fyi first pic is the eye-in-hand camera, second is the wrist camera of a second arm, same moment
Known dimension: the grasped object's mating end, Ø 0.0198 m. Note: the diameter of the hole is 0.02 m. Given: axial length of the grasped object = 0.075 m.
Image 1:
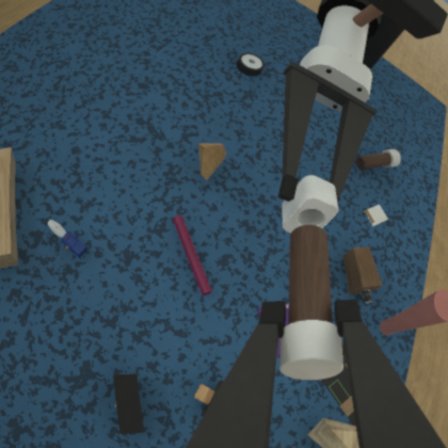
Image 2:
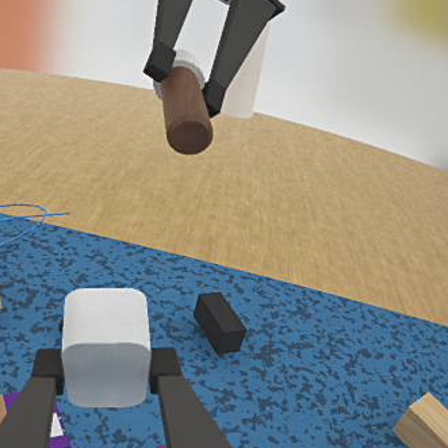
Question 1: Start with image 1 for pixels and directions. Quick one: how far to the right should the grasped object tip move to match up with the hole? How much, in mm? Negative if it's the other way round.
2.3
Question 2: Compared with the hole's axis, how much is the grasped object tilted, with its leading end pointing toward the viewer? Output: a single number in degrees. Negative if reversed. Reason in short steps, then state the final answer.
If it were straight, the grasped object would be seen about 51° from end-on
It's seen about 49° from end-on
Its tail end leans 51 - 49 = 2° toward the viewer, so its leading end points away from the viewer
So: -2
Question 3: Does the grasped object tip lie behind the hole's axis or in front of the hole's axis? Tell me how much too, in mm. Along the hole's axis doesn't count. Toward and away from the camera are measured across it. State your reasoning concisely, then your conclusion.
Image 1: leading end at [308, 234], hole at [310, 218]
Image 2: leading end at [190, 137], hole at [105, 322]
Let g be the gap along the axis, d the offset away from image 1's camera, and s the offset to the right in image 1
s ≈ -2.3 mm
In image 1 it looks 8.3 mm out along the axis: 0.75 g + 0.67 d = 8.3
In image 2 it looks 75.3 mm out along the axis: 0.79 g - 0.49 d + 0.37 s = 75.3
Solving: g = 61.4 mm, d = -56.4 mm
So: 56.4 mm in front
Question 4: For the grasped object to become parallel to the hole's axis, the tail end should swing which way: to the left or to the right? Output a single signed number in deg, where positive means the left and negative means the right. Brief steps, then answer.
Leading end at [308, 234]
50 mm back along its center line: [310, 318]
If it were straight, that would be at [315, 318]
The difference has a component of 4.9 px to the left
At about 2.19 px/mm, that's 4.9 / 2.19 = 2.2 mm
Its tail end leans asin(2.2 / 50) = 3° that way, so its leading end points to the right
So: -3
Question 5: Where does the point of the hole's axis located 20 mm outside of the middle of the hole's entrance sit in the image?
[312, 239]
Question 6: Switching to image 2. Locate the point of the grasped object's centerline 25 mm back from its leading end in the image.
[185, 111]
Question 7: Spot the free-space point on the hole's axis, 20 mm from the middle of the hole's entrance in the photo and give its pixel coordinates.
[105, 283]
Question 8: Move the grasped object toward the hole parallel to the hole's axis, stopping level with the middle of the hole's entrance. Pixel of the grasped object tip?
[217, 235]
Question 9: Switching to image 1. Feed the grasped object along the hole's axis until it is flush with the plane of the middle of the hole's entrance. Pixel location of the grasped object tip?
[302, 160]
